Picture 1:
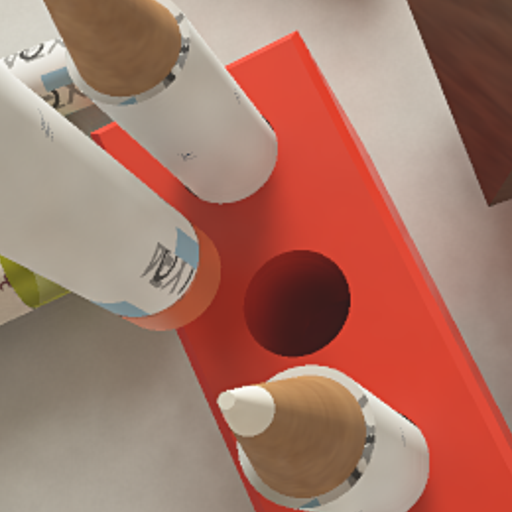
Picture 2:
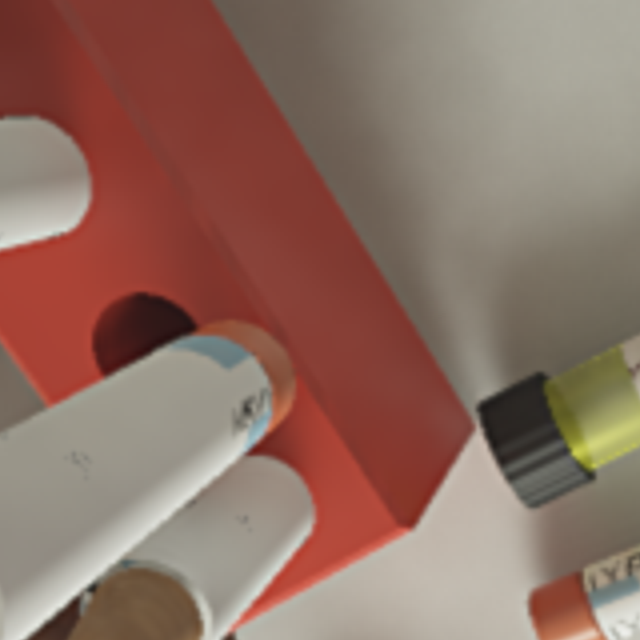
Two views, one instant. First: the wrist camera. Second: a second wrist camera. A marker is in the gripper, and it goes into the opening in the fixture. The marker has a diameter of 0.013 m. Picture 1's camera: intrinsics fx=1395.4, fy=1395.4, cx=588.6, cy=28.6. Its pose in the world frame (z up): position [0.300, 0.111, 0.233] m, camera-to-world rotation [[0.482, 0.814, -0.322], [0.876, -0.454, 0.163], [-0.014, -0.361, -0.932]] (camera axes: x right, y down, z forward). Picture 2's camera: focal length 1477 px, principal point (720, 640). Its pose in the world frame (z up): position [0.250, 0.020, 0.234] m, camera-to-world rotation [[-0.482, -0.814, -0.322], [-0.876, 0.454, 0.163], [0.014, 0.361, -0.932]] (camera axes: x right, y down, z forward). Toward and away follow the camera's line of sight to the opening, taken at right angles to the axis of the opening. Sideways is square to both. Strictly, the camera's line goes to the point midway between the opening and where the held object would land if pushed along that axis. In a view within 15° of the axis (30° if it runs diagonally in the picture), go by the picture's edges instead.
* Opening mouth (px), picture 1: (297, 302)
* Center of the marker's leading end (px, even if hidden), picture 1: (168, 277)
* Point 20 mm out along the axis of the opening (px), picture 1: (259, 271)
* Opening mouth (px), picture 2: (149, 350)
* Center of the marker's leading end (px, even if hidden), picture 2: (239, 377)
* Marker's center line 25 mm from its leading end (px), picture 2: (165, 427)
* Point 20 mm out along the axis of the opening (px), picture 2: (84, 383)
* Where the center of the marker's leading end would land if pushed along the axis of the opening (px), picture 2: (263, 360)
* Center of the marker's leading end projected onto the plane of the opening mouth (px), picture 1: (192, 292)
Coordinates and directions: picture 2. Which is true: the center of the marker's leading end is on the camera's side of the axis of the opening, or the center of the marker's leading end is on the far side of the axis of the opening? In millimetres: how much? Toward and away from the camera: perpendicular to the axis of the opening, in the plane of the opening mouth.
11.1 mm to the camera's side
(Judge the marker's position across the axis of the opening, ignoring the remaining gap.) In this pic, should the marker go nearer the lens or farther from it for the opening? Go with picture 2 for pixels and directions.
Farther
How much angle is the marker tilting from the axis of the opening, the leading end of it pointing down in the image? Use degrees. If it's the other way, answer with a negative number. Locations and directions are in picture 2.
0
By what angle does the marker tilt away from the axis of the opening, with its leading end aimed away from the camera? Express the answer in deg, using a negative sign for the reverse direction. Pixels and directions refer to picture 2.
0
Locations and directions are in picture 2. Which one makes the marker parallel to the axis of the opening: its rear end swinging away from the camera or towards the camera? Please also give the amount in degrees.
0°
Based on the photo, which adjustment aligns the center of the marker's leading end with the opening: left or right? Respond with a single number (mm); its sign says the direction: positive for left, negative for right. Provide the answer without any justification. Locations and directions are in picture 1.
-13.4
